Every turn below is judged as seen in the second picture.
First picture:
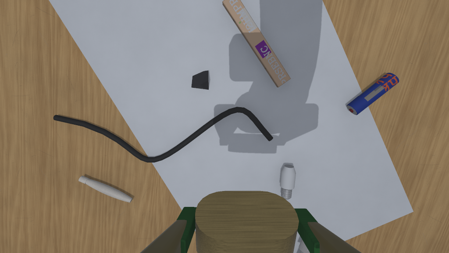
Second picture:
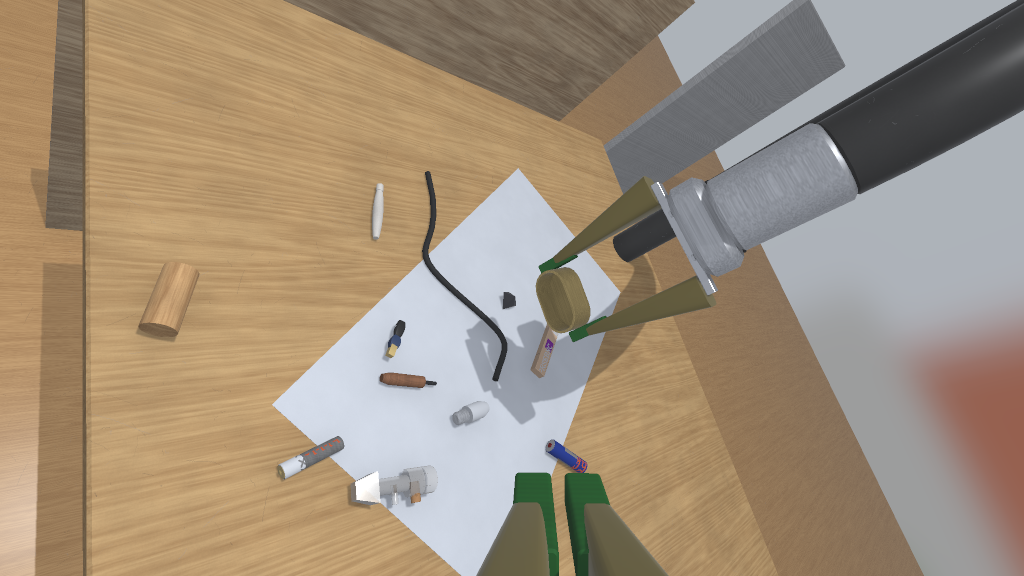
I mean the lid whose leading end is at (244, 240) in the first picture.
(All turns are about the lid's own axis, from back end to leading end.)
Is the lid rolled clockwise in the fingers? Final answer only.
Yes
